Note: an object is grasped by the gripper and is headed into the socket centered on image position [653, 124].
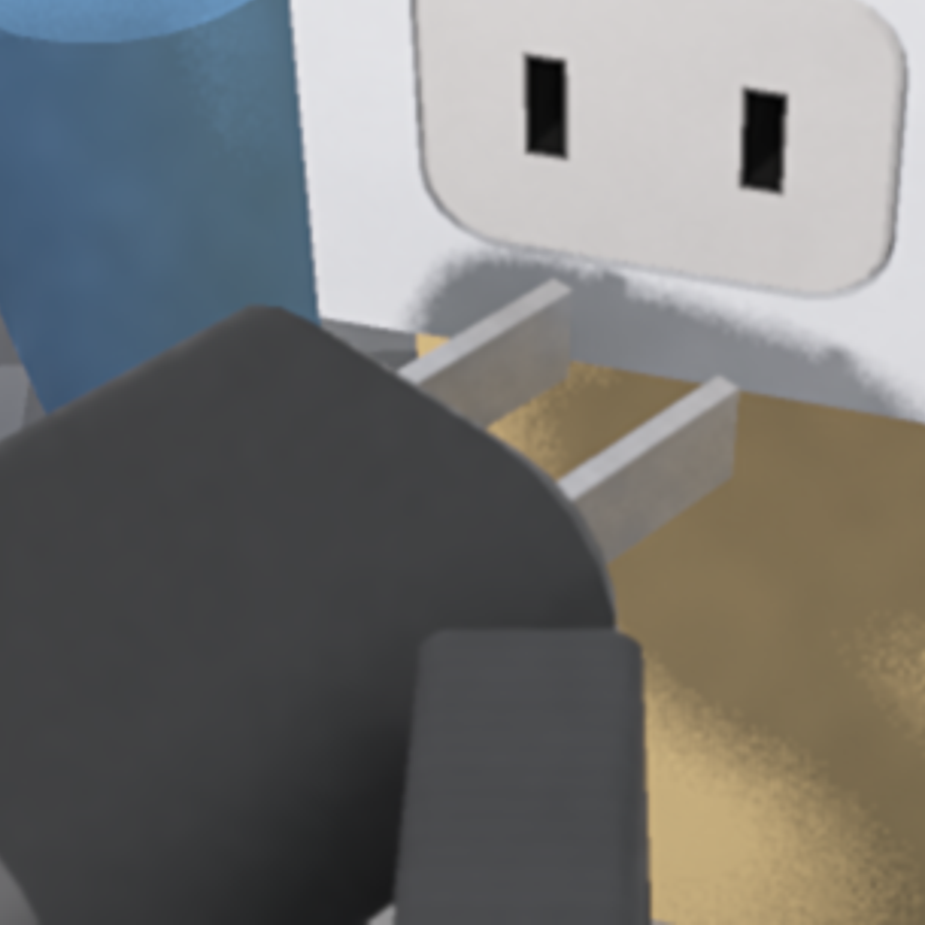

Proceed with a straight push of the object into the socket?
No. Tilt the object's back end 29 degrees right, pivoting on its tip. Move the object 4.5 mm left and 11.2 mm towards the camera. Then slide it straight in.
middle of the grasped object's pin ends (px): [645, 373]
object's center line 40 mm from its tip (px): [80, 737]
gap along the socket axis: 7.7 mm
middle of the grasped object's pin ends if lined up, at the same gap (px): [620, 210]
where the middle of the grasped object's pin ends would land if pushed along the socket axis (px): [676, 284]
